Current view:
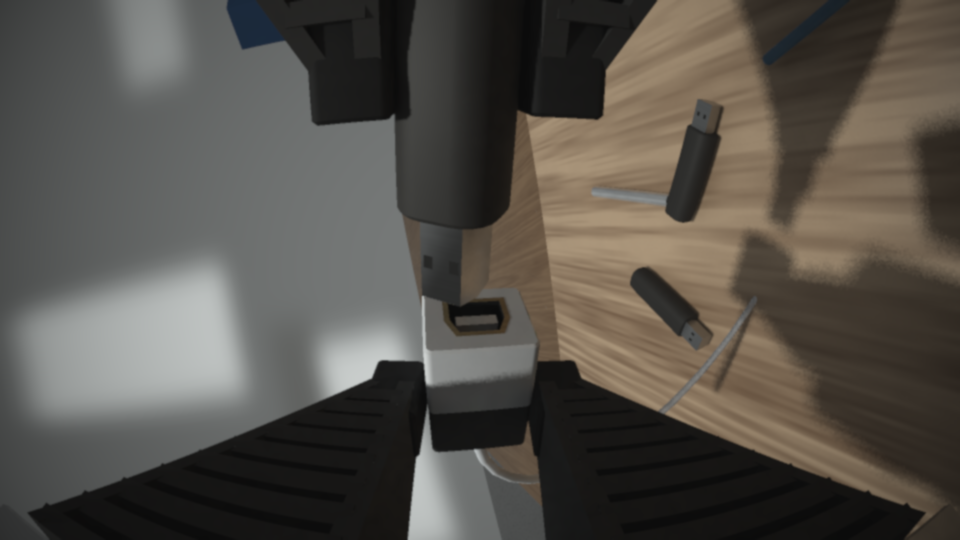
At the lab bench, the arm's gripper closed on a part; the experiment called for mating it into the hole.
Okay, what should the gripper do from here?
Swing the part's back end 2° to the far side, pivoting on its tip. Twist it 29° counterclockwise, as seen from its back end. Move the part 3.6 mm right and 3.3 mm to the far side. Then push it straight in.
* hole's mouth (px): (476, 315)
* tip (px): (452, 288)
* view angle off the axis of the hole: 54°
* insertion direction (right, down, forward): [-0.02, 0.87, 0.49]
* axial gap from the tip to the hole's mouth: 7.0 mm
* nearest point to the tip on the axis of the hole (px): (477, 276)
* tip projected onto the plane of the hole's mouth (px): (452, 328)
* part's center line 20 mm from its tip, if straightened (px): (451, 143)
